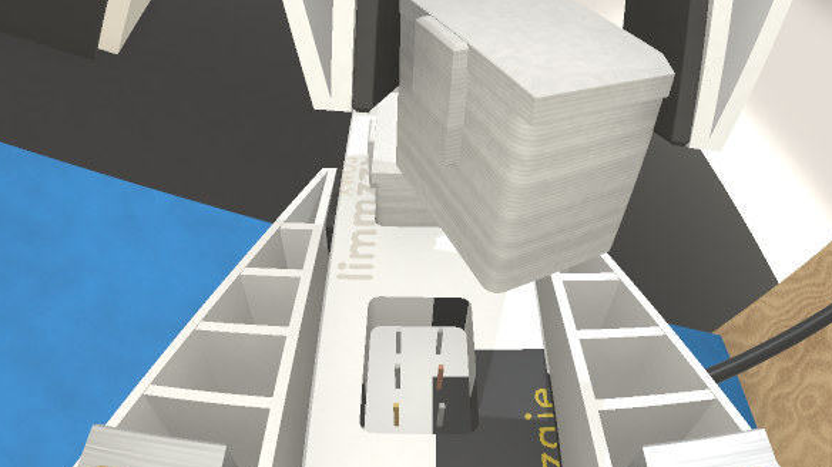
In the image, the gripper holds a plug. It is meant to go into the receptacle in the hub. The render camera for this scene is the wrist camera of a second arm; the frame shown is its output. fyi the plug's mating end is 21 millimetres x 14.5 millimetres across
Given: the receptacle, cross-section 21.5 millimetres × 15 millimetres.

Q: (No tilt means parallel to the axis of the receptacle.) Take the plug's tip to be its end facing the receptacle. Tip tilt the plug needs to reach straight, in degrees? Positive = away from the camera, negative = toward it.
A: +3.1°

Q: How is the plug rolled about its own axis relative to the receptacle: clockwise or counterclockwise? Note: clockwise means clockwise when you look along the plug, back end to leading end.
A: counterclockwise

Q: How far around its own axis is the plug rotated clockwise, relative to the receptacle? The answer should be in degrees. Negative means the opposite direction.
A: -25.1

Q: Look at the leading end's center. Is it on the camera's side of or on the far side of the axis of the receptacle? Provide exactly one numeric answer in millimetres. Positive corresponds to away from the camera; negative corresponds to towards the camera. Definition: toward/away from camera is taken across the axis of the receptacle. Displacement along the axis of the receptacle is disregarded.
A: +4

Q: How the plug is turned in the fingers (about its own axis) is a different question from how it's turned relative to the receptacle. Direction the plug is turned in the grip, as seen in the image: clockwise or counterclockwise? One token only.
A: counterclockwise

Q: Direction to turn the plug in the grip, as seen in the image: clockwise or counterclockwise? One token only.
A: clockwise

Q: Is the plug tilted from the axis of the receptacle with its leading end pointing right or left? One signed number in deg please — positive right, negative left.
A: -1.0

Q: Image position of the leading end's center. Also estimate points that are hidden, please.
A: [498, 203]

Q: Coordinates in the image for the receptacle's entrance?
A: [419, 360]

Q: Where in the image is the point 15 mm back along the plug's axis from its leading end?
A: [521, 69]

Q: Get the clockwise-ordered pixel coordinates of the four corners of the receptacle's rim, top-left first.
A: [368, 296], [471, 297], [479, 434], [358, 432]

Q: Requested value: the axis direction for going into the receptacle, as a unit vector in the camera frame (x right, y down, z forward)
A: [-0.01, 0.72, 0.69]

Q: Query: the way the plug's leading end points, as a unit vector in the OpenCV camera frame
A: [-0.03, 0.76, 0.65]

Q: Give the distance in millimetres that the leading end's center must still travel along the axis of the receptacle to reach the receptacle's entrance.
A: 27 mm

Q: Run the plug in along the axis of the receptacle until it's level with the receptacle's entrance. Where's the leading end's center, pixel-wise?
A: [472, 343]

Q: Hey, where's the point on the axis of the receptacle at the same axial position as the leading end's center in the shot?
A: [427, 222]
